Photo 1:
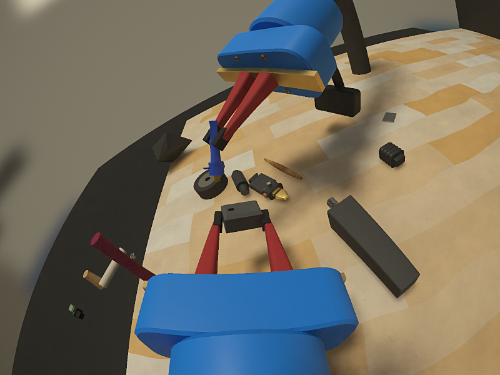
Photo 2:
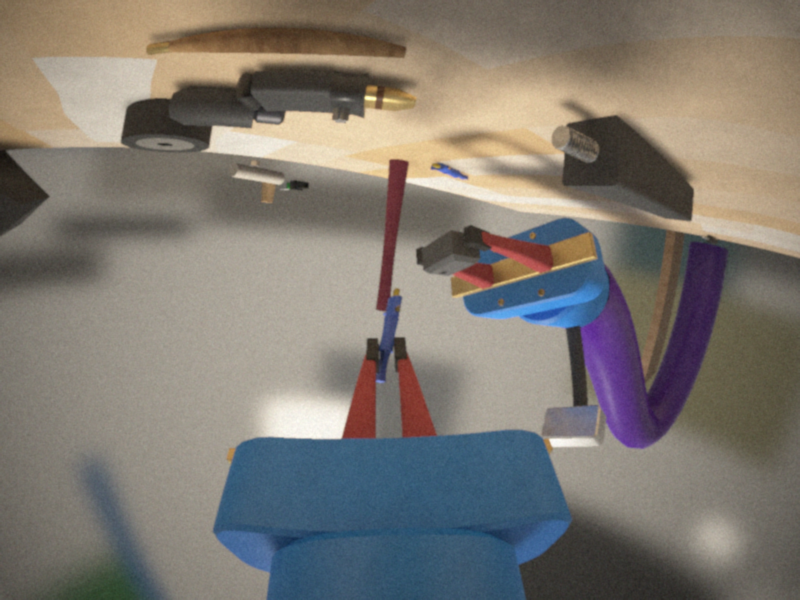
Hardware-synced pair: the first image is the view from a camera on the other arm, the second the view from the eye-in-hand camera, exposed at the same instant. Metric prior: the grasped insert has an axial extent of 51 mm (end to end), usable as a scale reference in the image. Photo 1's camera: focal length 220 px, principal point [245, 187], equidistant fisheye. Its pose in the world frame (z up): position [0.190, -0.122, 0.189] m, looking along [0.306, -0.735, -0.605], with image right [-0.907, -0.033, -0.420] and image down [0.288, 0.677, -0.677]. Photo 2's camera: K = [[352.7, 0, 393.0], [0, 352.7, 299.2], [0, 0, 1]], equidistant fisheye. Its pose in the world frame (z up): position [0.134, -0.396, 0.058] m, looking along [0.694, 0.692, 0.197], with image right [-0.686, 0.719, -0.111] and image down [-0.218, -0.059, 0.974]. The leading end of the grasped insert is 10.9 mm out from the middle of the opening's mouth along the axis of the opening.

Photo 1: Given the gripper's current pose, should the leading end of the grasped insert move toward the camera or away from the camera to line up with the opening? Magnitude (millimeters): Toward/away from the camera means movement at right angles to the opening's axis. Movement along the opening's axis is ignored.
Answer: toward, 26.5 mm
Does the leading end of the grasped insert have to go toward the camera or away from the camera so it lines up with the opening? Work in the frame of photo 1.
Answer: toward
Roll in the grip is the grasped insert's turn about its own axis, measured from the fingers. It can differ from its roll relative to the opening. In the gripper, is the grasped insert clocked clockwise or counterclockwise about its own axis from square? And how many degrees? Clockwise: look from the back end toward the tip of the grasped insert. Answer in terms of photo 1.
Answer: Can't tell exactly from this view: probably between 48.0 degrees clockwise and 10.0 degrees clockwise. A closer look or another angle would help.
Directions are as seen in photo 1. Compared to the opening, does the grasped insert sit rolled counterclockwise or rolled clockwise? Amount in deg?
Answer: Hard to tell from this view: probably between 4.0 degrees clockwise and 33.0 degrees counterclockwise. A closer look or another angle would help.
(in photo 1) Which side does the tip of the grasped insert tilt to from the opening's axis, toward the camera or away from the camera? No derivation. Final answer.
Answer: toward
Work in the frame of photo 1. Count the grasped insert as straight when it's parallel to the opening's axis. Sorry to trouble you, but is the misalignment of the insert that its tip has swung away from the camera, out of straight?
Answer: No
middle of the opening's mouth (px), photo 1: [231, 209]
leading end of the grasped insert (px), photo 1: [217, 181]
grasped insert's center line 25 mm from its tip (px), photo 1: [215, 151]
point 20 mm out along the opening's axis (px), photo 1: [229, 187]
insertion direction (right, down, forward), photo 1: [0.02, 0.85, 0.53]
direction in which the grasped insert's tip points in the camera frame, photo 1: [0.04, 0.95, 0.30]
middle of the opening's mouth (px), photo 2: [443, 272]
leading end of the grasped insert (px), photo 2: [396, 289]
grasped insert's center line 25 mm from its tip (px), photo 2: [388, 333]
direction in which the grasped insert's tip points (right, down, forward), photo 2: [0.17, -0.92, 0.36]
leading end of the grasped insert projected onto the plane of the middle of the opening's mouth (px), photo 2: [396, 270]
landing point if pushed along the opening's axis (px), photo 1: [218, 191]
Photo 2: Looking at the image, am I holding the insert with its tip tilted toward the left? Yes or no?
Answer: No
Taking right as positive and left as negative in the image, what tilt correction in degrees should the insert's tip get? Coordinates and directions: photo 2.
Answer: -10.9°
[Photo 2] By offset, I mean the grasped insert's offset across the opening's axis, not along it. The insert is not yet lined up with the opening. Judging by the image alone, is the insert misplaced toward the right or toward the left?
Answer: Toward the left
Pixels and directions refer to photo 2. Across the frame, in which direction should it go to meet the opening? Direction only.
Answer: right
